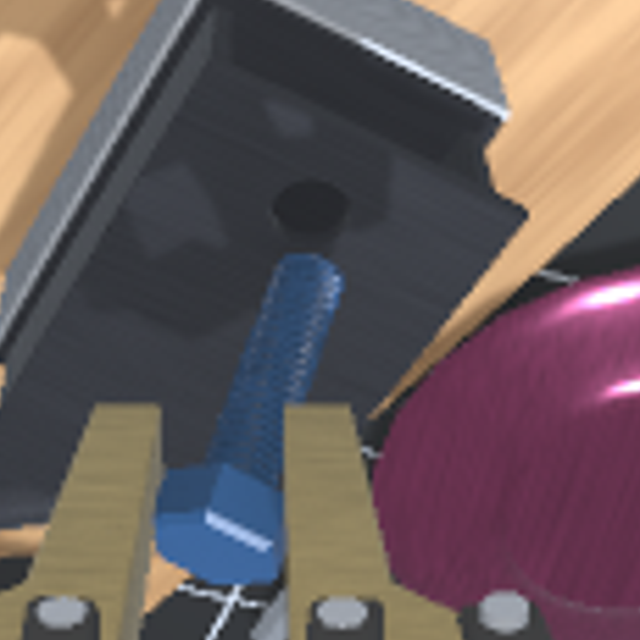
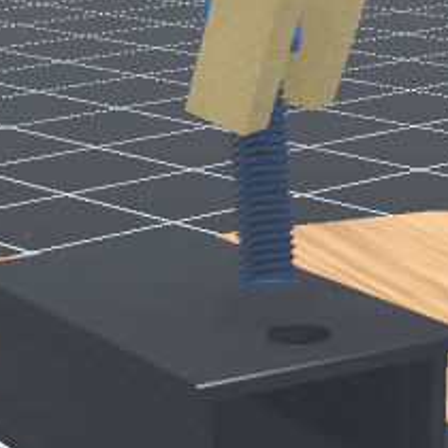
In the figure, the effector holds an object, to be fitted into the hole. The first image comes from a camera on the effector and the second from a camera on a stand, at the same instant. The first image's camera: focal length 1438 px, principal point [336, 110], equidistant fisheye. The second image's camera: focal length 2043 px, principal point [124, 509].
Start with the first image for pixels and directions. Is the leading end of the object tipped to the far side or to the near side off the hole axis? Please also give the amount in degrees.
Near side, 13°

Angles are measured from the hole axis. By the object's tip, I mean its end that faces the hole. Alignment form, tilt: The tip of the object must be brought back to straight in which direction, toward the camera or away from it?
The tip must be brought back 13° away from the camera.

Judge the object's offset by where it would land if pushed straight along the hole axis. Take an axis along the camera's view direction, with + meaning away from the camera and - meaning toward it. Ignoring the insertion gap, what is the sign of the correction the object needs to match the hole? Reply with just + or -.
-

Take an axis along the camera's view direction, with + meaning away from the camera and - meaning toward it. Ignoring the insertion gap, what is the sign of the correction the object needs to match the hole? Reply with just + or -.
-

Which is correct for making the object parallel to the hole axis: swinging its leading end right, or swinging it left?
Left
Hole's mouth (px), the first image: [311, 213]
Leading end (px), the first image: [310, 274]
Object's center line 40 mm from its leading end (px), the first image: [227, 507]
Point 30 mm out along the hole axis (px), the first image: [316, 343]
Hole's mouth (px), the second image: [298, 334]
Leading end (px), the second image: [268, 286]
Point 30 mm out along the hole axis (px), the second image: [299, 153]
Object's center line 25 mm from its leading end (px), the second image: [258, 135]
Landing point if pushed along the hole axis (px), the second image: [268, 329]
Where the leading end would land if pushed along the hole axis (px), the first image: [309, 245]

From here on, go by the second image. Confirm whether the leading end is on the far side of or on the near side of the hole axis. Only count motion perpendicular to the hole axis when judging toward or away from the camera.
Far side

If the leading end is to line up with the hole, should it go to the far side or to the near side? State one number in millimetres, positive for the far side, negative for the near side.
-2.8
